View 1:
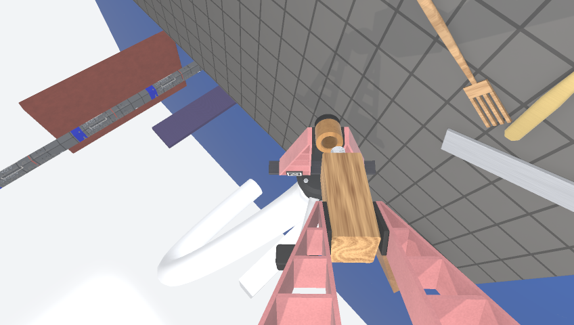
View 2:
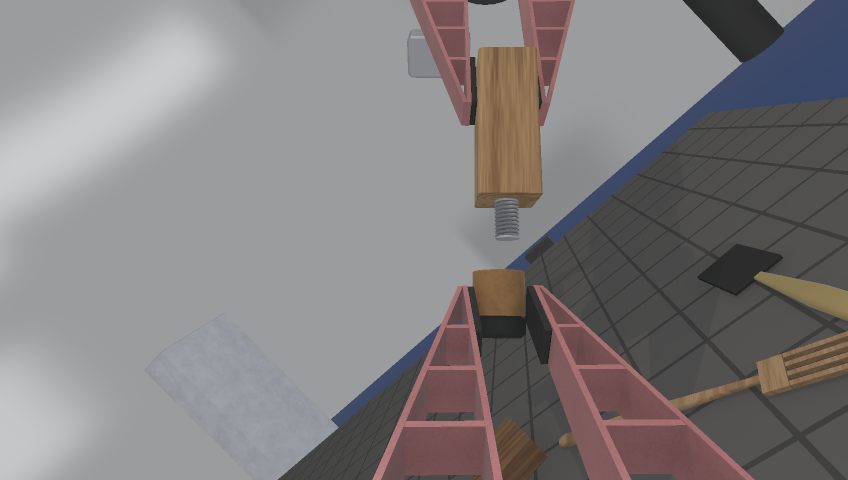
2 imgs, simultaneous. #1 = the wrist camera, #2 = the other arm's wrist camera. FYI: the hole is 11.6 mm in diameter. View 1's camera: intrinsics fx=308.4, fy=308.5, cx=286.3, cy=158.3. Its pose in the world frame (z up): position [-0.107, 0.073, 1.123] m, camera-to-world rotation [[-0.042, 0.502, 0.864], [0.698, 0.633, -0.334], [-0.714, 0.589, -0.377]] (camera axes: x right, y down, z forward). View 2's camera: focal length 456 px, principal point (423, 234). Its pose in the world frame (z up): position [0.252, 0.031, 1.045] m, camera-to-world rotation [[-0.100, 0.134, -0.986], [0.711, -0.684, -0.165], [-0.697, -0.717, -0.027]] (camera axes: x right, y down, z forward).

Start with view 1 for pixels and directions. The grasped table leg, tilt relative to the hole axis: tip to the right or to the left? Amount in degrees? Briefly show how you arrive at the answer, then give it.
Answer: Tip at (337, 151)
50 mm back along its center line: (346, 208)
If it were straight, that would be at (346, 208)
The difference has a component of 0.0 px to the right
At about 1.81 px/mm, that's 0.0 / 1.81 = 0.0 mm
Its back end leans asin(0.0 / 50) = 0° that way
Answer: 0 deg

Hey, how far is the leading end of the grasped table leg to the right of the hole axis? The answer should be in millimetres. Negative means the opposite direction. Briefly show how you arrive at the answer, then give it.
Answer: Tip at (337, 151), hole at (329, 143)
Gap along the axis ≈ 13.4 mm
Pushed straight in, it lands at (335, 139)
Its miss has a component of 6.7 px to the right
Scale that way ≈ 1.41 px/mm
Offset = 6.7 / 1.41 = 4.8 mm
Answer: 4.8

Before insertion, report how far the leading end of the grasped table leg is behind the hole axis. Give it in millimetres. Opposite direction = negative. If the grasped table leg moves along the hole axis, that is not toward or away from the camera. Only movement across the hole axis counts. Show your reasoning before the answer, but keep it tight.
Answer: View 1: tip at (337, 151), hole at (329, 143)
View 2: tip at (507, 239), hole at (498, 271)
Let g be the gap along the axis, d the offset away from view 1's camera, and s the offset to the right in view 1
s ≈ 4.8 mm
In view 1 it looks 6.2 mm out along the axis: 0.63 g + 0.78 d - 0.01 s = 6.2
In view 2 it looks 12.9 mm out along the axis: 0.99 g + 0.1 d - 0.03 s = 12.9
Solving: g = 13.5 mm, d = -2.9 mm
Answer: -2.9
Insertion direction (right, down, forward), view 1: [0.02, -0.66, 0.75]
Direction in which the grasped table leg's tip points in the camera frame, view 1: [0.02, -0.66, 0.75]
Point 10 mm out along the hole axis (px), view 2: (497, 246)
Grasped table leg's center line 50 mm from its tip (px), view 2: (505, 120)
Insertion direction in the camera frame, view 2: [-0.02, 0.98, -0.18]
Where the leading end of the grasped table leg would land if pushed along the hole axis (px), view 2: (507, 272)
